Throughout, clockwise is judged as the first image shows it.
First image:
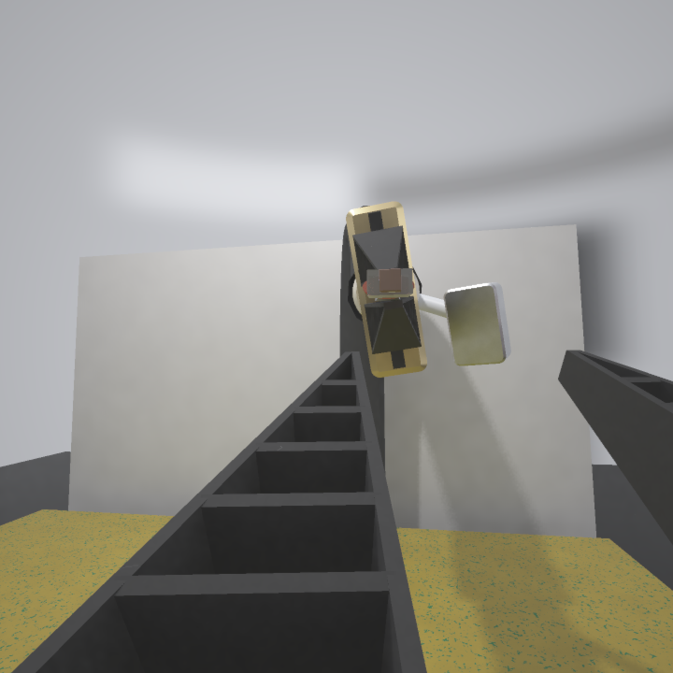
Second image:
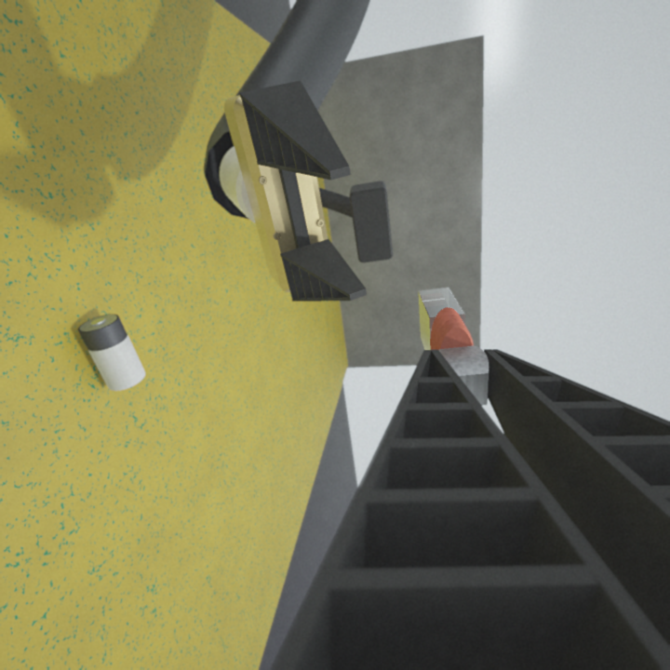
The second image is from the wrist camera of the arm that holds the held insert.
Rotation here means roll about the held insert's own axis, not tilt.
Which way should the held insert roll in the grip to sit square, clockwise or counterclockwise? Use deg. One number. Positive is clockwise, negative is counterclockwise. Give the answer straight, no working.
-8
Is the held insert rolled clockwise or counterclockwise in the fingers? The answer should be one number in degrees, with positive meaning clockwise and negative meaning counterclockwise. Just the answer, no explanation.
8
